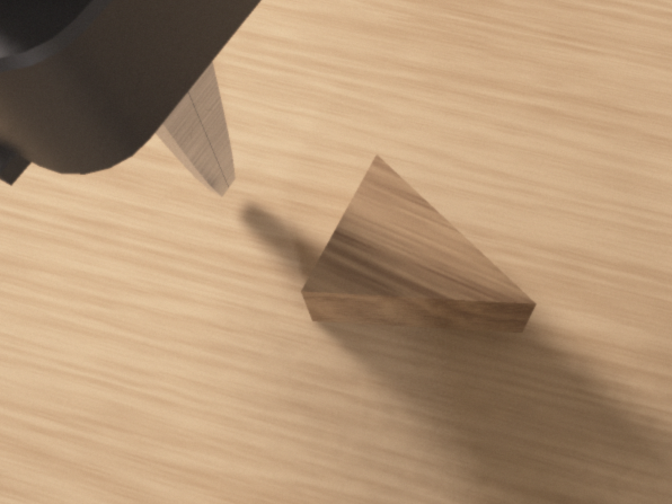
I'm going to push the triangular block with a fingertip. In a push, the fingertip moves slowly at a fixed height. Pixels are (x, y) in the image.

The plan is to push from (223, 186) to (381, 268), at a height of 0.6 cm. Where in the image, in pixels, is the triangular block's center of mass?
(403, 264)

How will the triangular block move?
It slides along with almost no turn.
